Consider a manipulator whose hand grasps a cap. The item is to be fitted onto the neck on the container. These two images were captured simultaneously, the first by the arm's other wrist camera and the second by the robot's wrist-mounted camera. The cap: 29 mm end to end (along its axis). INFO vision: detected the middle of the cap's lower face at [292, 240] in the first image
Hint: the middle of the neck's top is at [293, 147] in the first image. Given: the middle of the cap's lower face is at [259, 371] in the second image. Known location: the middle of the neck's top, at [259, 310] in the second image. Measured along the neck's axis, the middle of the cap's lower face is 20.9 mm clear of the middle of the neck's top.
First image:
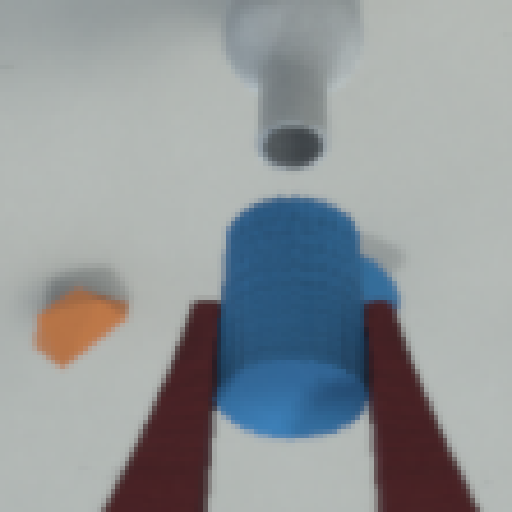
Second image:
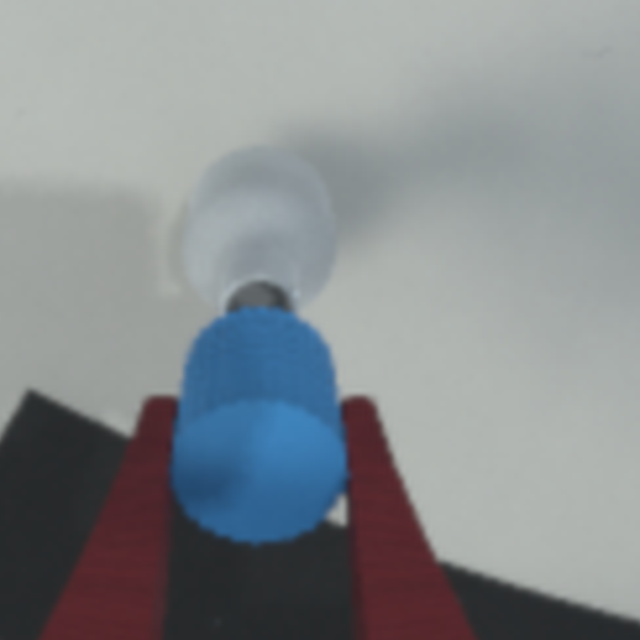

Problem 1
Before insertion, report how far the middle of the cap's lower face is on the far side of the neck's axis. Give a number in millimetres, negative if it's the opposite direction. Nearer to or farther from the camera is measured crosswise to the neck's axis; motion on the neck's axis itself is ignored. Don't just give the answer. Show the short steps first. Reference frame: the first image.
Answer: The first image: leading end at [292, 240], neck at [293, 147]
The second image: leading end at [259, 371], neck at [259, 310]
Let g be the gap along the axis, d the offset away from the first image's camera, and s the offset to the right in the first image
s ≈ 0.0 mm
In the first image it looks 13.8 mm out along the axis: 0.68 g + 0.73 d = 13.8
In the second image it looks 8.2 mm out along the axis: 0.36 g - 0.93 d = 8.2
Solving: g = 21.0 mm, d = -0.7 mm
Final answer: -0.7
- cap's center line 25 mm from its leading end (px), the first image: [292, 376]
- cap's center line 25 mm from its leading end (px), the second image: [259, 457]
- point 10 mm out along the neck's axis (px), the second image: [259, 335]
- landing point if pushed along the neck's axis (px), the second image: [259, 314]
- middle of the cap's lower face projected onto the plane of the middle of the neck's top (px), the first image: [293, 144]
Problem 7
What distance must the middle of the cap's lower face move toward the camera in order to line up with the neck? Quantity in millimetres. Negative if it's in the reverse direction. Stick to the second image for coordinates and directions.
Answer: 0.7
